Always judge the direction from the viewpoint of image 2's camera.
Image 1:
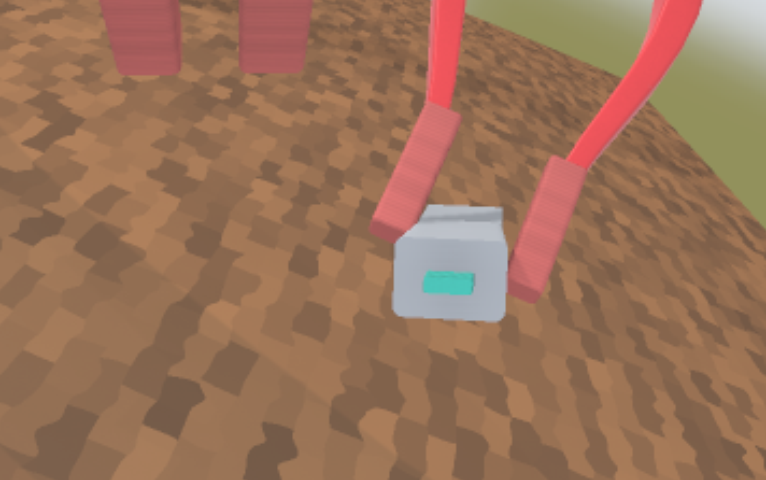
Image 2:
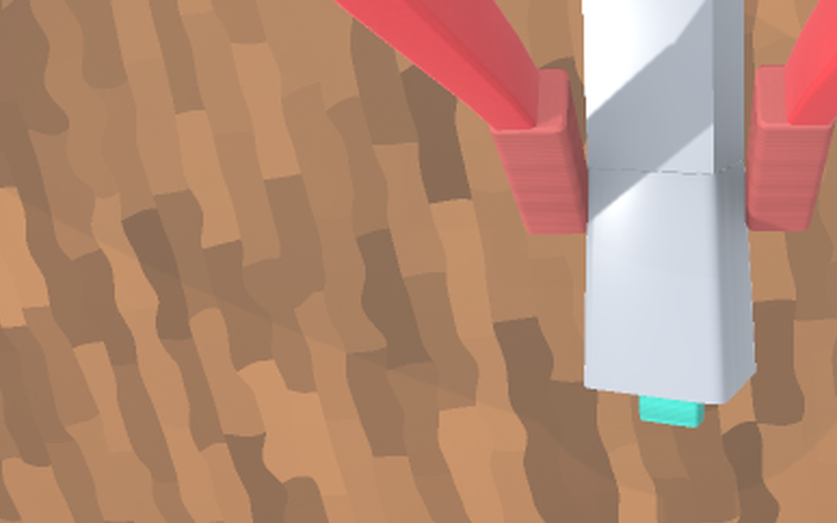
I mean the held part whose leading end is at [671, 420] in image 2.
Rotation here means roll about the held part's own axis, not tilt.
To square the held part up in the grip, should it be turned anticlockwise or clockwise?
anticlockwise
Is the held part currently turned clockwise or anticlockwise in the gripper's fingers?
clockwise
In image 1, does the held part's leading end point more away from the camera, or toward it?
toward
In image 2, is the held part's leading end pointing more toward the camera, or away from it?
away
